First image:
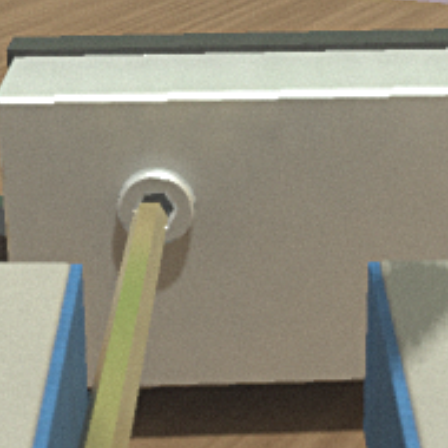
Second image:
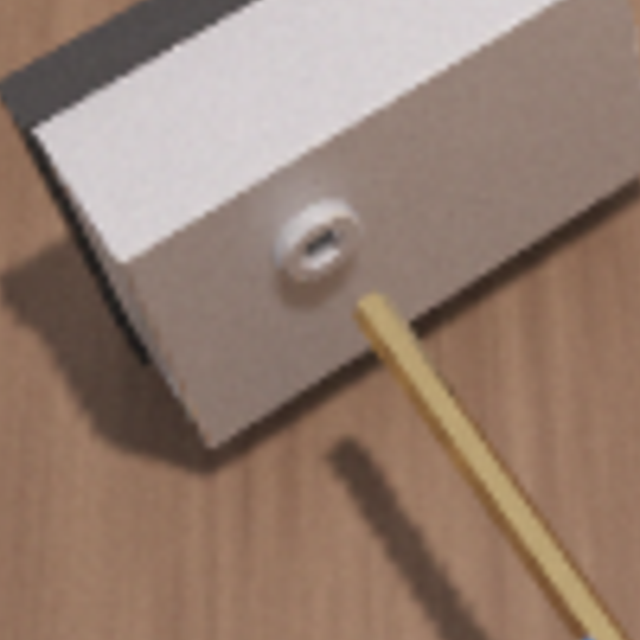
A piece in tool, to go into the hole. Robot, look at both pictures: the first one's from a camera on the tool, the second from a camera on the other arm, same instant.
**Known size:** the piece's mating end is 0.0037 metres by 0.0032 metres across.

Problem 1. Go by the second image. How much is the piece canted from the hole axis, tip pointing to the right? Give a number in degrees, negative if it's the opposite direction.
0
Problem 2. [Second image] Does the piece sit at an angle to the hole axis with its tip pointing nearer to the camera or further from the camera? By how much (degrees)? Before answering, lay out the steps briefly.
Tip at (368, 305)
30 mm back along its center line: (539, 549)
If it were straight, that would be at (545, 552)
The difference has a component of 5.4 px nearer to the camera
At about 5.34 px/mm, that's 5.4 / 5.34 = 1.0 mm
Its back end leans asin(1.0 / 30) = 2° that way, so its tip points further from the camera
Answer: 2° further
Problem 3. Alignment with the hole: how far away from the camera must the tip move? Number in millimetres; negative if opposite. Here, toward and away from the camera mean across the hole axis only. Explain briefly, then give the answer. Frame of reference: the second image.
The second image: tip at (368, 305), hole at (323, 249)
The first image: tip at (150, 216), hole at (155, 209)
Let g be the gap along the axis, d the offset away from the second image's camera, and s the offset to the right in the second image
s ≈ 0.4 mm
In the second image it looks 6.5 mm out along the axis: 0.83 g + 0.56 d = 6.5
In the first image it looks 0.8 mm out along the axis: 0.33 g + 0.89 d - 0.3 s = 0.8
Solving: g = 9.5 mm, d = -2.5 mm
Answer: +2.5
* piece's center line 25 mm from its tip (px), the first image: (133, 301)
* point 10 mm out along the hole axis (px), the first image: (151, 241)
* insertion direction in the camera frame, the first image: [-0.06, -0.36, 0.93]
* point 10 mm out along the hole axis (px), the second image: (376, 323)
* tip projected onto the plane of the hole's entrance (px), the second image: (317, 233)
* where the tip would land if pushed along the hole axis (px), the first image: (154, 187)
